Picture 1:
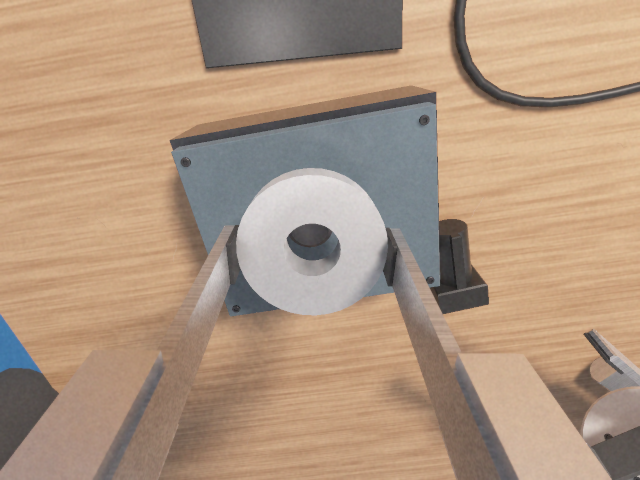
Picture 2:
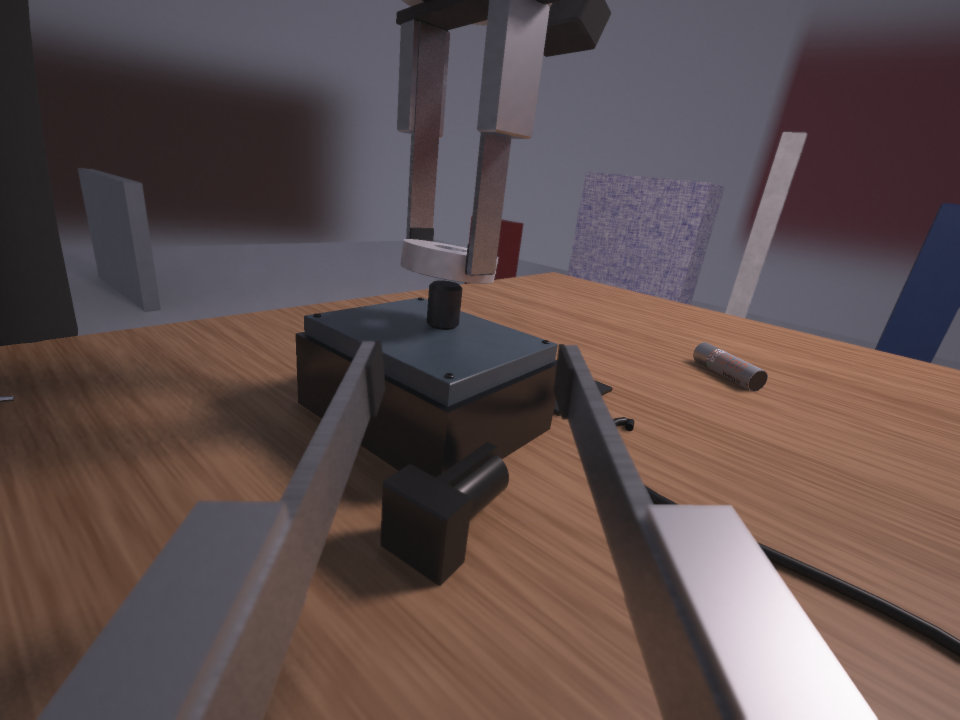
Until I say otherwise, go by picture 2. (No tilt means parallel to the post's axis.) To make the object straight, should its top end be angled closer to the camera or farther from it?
It should be angled closer to the camera.

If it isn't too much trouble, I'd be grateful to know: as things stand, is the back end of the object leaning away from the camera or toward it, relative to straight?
Away

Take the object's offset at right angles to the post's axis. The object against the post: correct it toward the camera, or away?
away

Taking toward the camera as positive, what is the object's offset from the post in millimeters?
1.4 mm

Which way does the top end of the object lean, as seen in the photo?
Right

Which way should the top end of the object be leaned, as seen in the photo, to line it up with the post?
Left
